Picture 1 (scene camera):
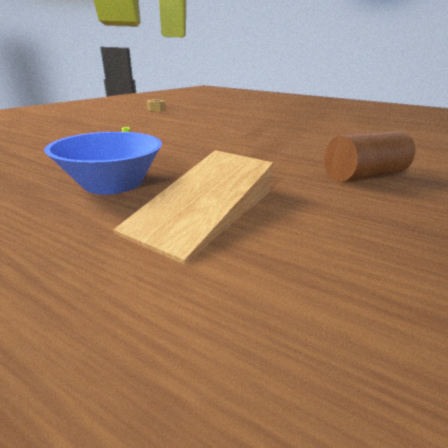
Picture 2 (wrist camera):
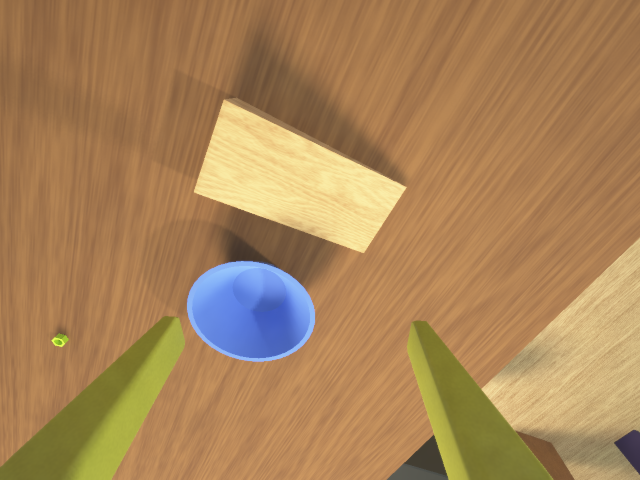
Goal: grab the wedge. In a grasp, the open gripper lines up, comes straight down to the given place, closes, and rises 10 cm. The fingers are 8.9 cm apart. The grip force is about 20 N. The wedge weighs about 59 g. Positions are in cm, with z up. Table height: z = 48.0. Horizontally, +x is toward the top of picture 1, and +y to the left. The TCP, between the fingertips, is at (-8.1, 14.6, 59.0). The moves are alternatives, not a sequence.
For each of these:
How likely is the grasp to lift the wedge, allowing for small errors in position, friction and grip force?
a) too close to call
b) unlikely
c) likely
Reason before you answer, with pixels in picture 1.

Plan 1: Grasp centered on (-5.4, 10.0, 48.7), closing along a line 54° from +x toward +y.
Open fingertips: (187, 173) and (276, 201)
Their height above the table: 0.7 cm
Way in: clear.
The fingers overlap it by 1.6 cm from their tips.
Width at the pads: 5.6 cm
Once gripped, the pads press on it head-on.
Weight: about 59 g
Center of mass: (215, 191), 1.8 cm horizontally from the middle of where it's gripped
The pads can hold that.
Answer: c

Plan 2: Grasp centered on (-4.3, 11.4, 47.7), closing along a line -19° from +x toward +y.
Open fingertips: (189, 213) and (227, 174)
Their height above the table: -0.3 cm
Way in: a finger hits the wedge at (196, 195).
Answer: b

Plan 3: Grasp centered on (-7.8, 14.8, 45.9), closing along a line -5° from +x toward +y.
Open fingertips: (149, 263) and (179, 204)
Their height above the table: -2.1 cm
Way in: a finger hits the wedge at (155, 231).
Answer: b

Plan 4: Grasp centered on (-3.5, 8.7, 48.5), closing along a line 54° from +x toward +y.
Open fingertips: (203, 168) and (289, 193)
Their height above the table: 0.5 cm
Way in: clear.
The fingers overlap it by 2.1 cm from their tips.
Width at the pads: 5.5 cm
Once gripped, the pads press on it head-on.
Weight: about 59 g
Center of mass: (215, 191), 4.1 cm horizontally from the middle of where it's gripped
The pads can hold that.
Answer: c
